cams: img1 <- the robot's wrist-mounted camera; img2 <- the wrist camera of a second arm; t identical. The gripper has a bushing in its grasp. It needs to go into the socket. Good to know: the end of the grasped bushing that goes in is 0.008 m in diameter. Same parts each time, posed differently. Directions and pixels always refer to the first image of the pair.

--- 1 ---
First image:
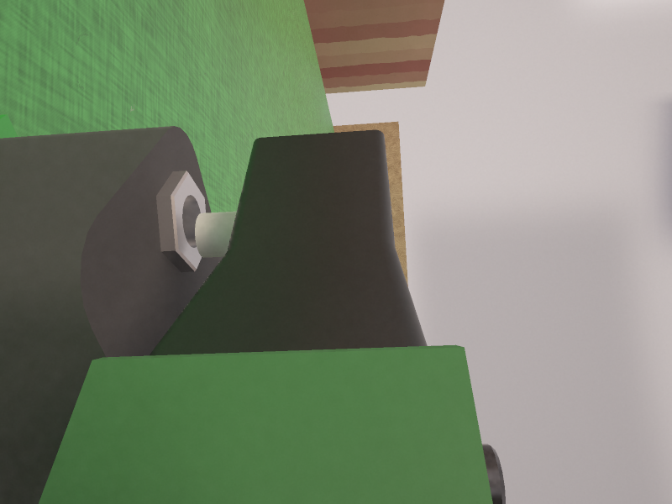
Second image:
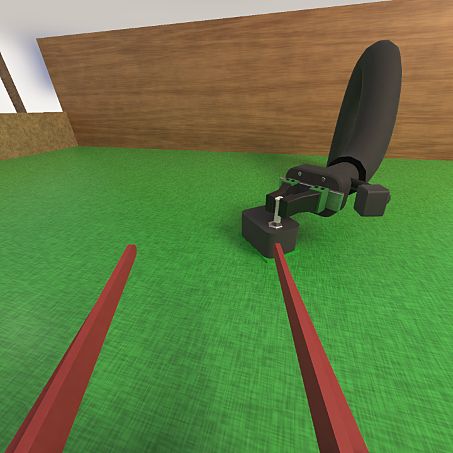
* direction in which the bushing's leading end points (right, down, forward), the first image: [-1.00, 0.05, 0.07]
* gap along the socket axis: 2.7 mm

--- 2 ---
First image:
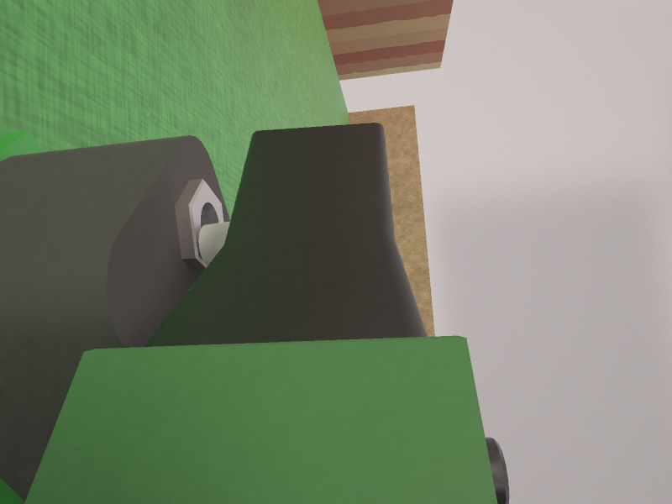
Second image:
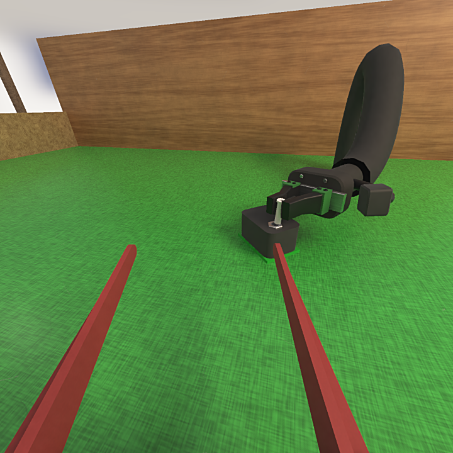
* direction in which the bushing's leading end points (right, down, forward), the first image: [-0.98, 0.12, 0.17]
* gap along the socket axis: 0.4 mm
